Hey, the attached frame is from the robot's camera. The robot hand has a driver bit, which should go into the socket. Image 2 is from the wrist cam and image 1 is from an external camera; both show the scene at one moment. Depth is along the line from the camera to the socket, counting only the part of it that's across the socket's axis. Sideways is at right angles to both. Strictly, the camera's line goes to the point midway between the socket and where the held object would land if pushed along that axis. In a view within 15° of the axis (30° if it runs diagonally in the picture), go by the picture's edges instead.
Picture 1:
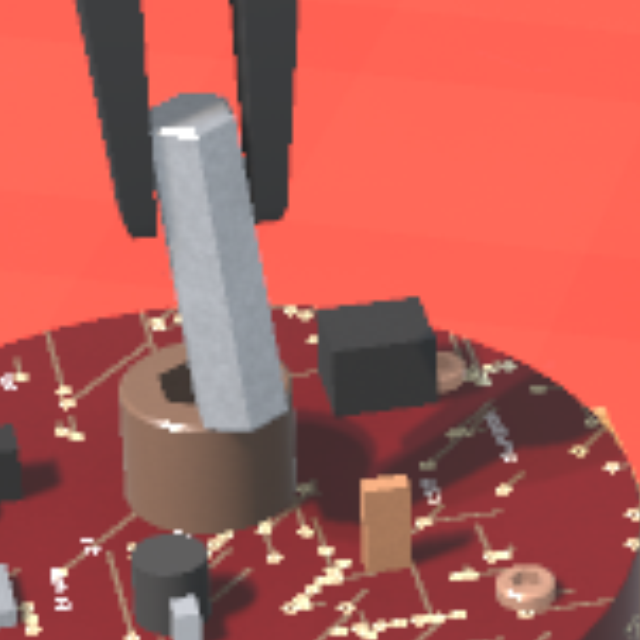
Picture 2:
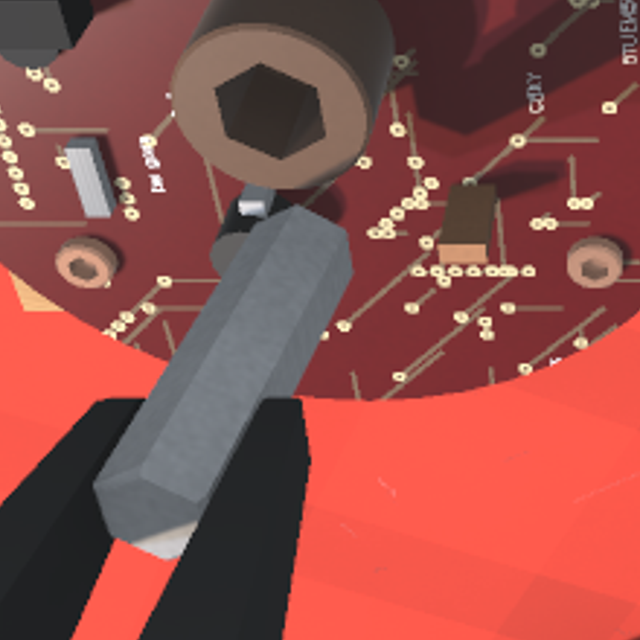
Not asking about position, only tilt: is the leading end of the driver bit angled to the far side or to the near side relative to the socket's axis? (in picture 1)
Near side
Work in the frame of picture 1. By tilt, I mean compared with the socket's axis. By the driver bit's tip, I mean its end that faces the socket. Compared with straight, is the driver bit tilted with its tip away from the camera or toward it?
It's tilted with its tip toward the camera.
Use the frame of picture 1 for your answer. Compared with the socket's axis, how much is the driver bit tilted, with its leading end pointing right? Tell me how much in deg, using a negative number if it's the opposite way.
6.6
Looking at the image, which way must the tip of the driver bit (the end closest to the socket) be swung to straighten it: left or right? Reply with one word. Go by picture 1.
left
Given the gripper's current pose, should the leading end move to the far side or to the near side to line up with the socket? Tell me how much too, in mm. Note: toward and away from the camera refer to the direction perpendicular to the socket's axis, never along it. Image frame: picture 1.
Far side, 11 mm
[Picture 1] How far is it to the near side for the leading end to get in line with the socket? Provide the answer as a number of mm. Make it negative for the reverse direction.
-11
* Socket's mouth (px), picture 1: (205, 382)
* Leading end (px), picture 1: (243, 412)
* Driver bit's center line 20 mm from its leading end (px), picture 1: (206, 216)
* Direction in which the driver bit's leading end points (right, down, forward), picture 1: [0.09, 0.88, 0.47]
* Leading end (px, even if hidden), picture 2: (306, 244)
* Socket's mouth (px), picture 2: (270, 112)
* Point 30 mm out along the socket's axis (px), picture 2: (160, 383)
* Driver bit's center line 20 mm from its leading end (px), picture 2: (214, 410)
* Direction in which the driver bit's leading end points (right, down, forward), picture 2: [0.11, -0.56, 0.82]
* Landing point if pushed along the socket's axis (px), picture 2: (314, 221)
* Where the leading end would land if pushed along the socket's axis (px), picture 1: (244, 441)
